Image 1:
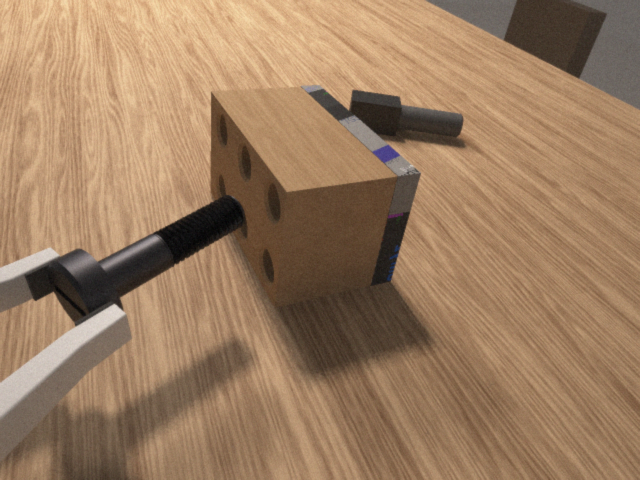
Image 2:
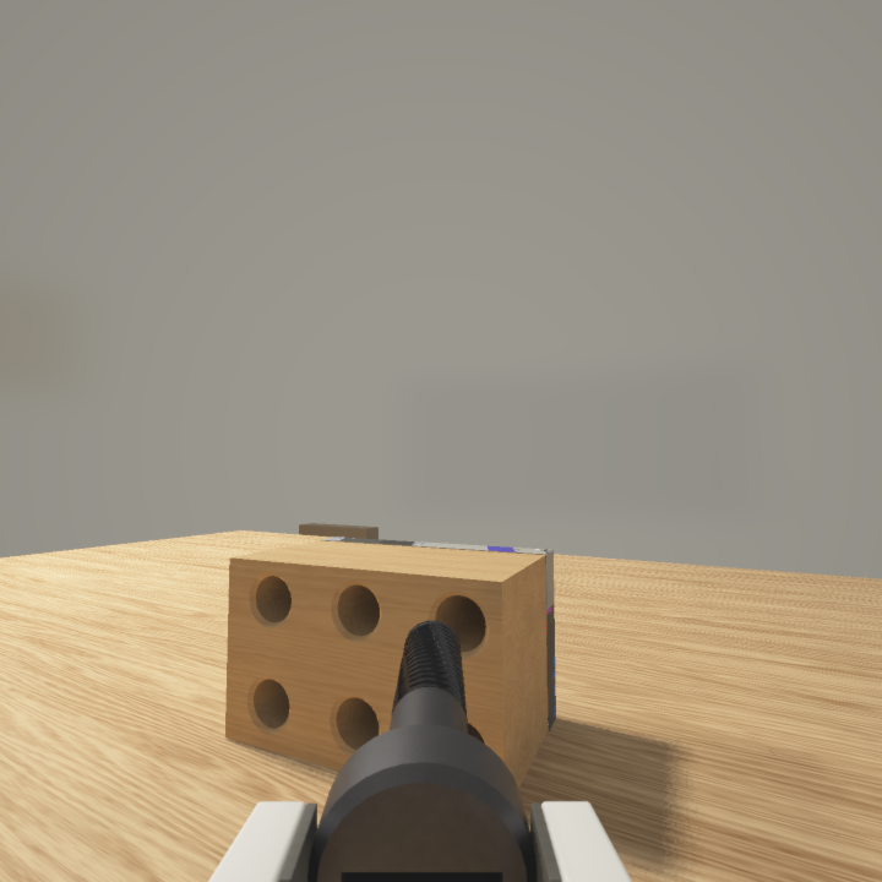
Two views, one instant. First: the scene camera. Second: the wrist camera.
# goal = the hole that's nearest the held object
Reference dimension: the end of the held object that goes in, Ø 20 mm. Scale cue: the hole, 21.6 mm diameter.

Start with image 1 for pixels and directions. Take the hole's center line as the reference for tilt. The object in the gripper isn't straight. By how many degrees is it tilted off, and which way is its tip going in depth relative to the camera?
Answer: 18°, tip away from the camera
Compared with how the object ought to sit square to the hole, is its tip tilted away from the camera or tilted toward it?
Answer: Away from the camera
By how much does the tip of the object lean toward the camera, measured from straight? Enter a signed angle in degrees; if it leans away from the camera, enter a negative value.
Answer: -18°
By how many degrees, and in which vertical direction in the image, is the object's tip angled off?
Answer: 17° up
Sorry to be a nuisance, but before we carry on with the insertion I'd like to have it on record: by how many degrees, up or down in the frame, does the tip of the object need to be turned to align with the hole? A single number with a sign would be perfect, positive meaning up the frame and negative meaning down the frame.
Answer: -17°
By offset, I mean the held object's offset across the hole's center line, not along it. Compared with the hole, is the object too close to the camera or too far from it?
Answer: Too far
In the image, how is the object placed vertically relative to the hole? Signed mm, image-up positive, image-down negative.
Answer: -1.4 mm
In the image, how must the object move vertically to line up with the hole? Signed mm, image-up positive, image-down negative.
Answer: +1.4 mm
